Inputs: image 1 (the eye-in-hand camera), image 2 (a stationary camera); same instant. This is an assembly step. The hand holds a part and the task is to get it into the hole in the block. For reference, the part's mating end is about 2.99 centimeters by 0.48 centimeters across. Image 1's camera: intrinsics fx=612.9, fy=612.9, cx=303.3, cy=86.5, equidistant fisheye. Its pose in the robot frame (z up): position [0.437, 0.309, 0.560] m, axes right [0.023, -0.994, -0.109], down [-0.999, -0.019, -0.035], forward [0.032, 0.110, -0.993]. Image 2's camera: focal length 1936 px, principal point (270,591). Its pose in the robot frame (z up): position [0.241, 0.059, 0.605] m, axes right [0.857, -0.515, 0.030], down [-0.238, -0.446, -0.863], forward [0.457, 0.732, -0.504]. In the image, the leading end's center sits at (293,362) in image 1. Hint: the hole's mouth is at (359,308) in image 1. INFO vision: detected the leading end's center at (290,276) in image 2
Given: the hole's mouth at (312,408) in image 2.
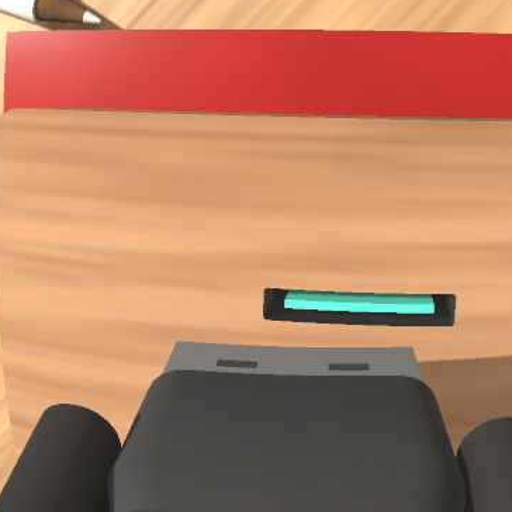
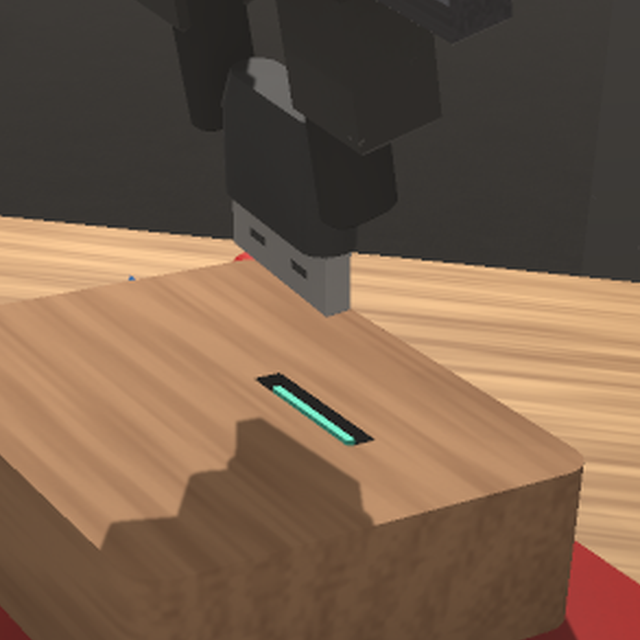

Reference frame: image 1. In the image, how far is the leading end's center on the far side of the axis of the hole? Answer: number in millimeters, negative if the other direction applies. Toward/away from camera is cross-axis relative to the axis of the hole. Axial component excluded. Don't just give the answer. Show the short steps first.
Image 1: leading end at (293,362), hole at (359,308)
Image 2: leading end at (290,276), hole at (312,408)
Let g be the gap along the axis, d the offset away from image 1's camera, and s the offset to the right in image 1
s ≈ -7.5 mm
In image 1 it looks 7.5 mm out along the axis: 0.32 g + 0.94 d + 0.11 s = 7.5
In image 2 it looks 21.8 mm out along the axis: 0.91 g - 0.18 d - 0.38 s = 21.8
Solving: g = 21.2 mm, d = 1.7 mm
=> 1.7
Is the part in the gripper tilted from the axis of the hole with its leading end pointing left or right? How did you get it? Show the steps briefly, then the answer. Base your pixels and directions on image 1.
Leading end at (293,362)
20 mm back along its center line: (287,460)
If it were straight, that would be at (268,440)
The difference has a component of 23.1 px right
At about 10.34 px/mm, that's 23.1 / 10.34 = 2.2 mm
Its back end leans asin(2.2 / 20) = 6° that way, so its leading end points left
=> Left
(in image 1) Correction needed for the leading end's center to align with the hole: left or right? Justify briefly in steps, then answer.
Leading end at (293,362), hole at (359,308)
Gap along the axis ≈ 21.1 mm
Pushed straight in, it lands at (310,309)
Its miss has a component of 47.6 px left
Scale that way ≈ 6.31 px/mm
Offset = 47.6 / 6.31 = 7.5 mm
=> Right
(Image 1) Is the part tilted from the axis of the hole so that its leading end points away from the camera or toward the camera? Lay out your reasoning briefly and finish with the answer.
Leading end at (293,362)
20 mm back along its center line: (287,460)
If it were straight, that would be at (268,440)
The difference has a component of 16.4 px away from the camera
At about 8.19 px/mm, that's 16.4 / 8.19 = 2.0 mm
Its back end leans asin(2.0 / 20) = 6° that way, so its leading end points toward the camera
=> Toward
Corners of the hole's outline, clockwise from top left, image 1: (263,287), (456,294), (453,326), (263,319)
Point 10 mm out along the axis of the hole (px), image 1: (357,330)
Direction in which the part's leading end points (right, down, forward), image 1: [0.01, -0.08, 1.00]
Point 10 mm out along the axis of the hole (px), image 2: (315,353)
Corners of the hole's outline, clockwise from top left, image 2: (253,378), (280,372), (376,440), (348,447)
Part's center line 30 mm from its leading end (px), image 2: (288,107)
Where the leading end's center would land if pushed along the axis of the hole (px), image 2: (286,392)
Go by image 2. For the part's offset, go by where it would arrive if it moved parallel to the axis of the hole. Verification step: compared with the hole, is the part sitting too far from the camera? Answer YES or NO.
YES
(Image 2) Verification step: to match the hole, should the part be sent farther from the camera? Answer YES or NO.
NO
